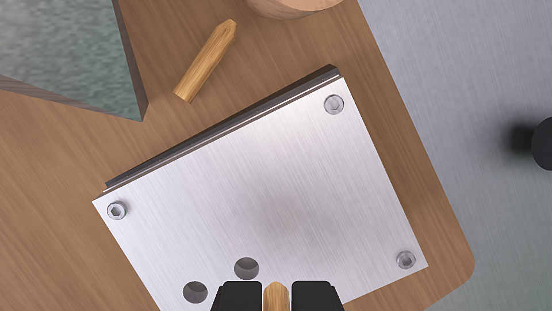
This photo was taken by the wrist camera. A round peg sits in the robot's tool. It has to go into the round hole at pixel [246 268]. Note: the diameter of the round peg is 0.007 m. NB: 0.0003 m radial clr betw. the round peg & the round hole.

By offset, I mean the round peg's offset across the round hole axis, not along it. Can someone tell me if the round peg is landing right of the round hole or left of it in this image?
It's landing right of it.

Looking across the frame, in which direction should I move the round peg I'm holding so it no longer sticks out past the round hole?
To the left.

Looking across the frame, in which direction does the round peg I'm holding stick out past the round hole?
To the right.

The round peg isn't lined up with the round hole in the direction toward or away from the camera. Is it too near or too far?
Too near

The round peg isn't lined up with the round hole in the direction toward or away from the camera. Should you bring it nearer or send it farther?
Farther

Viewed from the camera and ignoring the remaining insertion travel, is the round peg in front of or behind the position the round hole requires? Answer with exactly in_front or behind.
in_front
